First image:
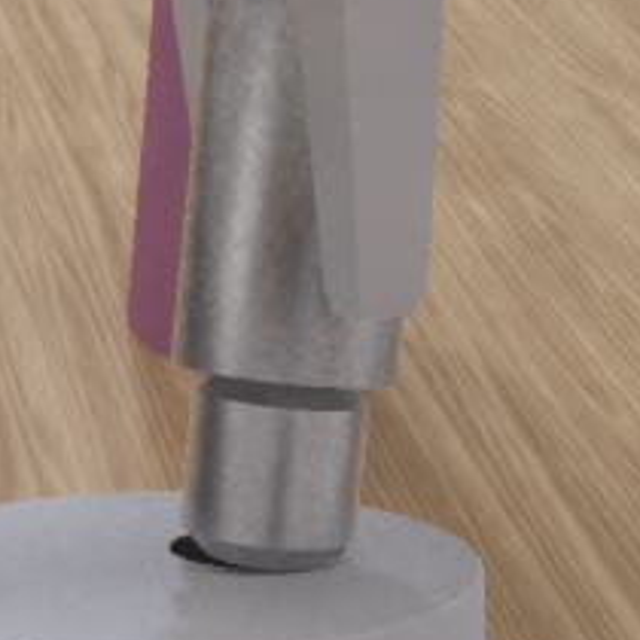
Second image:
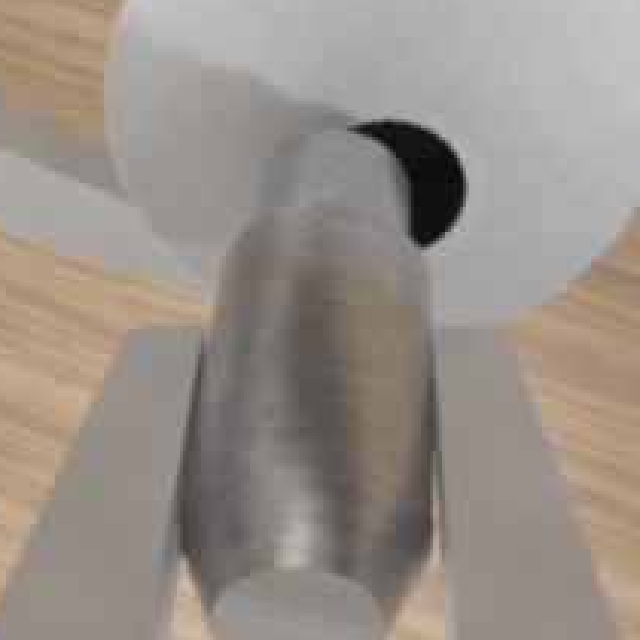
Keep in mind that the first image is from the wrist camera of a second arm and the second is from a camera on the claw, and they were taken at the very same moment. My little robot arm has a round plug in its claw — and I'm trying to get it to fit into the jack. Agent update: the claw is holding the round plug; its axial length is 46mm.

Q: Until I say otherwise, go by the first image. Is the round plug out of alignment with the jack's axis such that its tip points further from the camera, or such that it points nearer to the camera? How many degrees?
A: Nearer, 1 degree

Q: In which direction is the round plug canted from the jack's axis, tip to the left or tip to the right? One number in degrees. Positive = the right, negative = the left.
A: -6

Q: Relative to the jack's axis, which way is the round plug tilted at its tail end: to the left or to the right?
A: Right

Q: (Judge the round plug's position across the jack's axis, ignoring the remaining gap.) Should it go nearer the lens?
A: No

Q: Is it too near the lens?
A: Yes
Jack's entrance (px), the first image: [256, 546]
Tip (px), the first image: [264, 554]
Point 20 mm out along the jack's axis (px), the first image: [255, 290]
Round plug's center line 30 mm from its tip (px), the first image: [306, 152]
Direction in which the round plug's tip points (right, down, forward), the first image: [-0.10, 0.99, 0.10]
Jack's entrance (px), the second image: [388, 188]
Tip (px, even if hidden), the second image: [333, 179]
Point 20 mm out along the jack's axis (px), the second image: [389, 327]
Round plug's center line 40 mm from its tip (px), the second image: [304, 555]
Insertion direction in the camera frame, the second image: [-0.01, -0.37, 0.93]
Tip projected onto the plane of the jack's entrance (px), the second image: [333, 175]
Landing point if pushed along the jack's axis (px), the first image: [264, 562]
